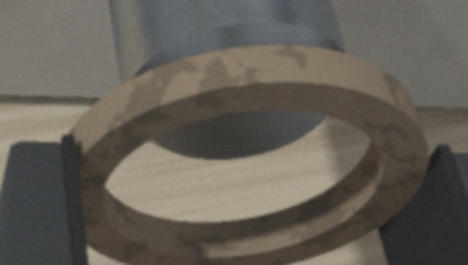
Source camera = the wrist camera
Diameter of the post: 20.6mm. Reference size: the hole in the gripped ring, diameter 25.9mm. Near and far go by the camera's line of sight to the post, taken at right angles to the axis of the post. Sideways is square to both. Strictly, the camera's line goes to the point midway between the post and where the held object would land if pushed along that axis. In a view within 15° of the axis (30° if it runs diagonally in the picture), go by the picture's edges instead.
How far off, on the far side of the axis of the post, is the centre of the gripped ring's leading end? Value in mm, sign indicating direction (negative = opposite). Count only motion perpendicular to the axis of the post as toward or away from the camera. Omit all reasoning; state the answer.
+7.2
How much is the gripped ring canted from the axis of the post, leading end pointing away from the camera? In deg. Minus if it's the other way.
0
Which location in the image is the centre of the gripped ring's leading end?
(231, 153)
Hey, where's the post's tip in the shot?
(237, 107)
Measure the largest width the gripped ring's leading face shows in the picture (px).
361
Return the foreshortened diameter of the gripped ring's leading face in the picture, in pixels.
190
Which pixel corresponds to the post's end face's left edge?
(143, 125)
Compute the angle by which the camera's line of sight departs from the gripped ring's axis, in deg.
57
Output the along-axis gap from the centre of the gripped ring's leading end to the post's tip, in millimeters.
0.2
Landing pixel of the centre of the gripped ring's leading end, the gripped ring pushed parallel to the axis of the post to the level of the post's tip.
(231, 151)
